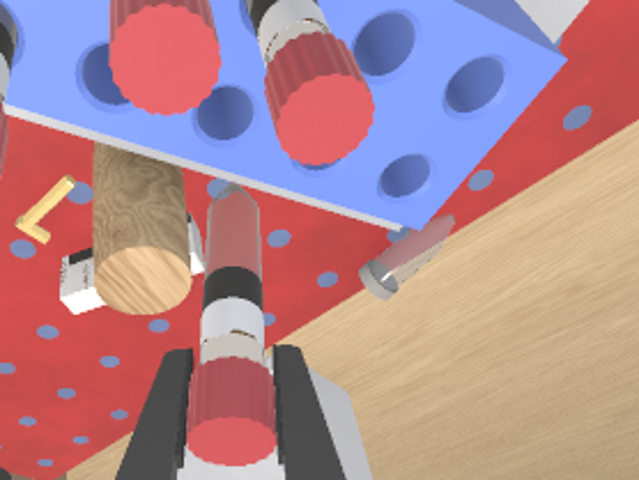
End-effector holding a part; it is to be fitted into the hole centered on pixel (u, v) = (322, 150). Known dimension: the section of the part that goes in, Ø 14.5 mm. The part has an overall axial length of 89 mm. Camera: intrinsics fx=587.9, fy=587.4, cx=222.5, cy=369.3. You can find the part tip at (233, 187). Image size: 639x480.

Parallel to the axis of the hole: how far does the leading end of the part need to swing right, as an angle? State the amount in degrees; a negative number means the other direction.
-6
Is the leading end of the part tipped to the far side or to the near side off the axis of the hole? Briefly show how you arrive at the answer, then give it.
Leading end at (233, 187)
50 mm back along its center line: (232, 305)
If it were straight, that would be at (259, 315)
The difference has a component of 15.4 px to the near side
At about 2.72 px/mm, that's 15.4 / 2.72 = 5.7 mm
Its rear end leans asin(5.7 / 50) = 7° that way, so its leading end points to the far side
Answer: far side
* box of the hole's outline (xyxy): [296, 126, 349, 173]
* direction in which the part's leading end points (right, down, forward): [0.02, -0.77, 0.64]
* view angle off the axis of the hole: 37 degrees
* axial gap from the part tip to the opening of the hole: 2.2 mm
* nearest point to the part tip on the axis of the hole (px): (324, 155)
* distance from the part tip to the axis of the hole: 27.3 mm
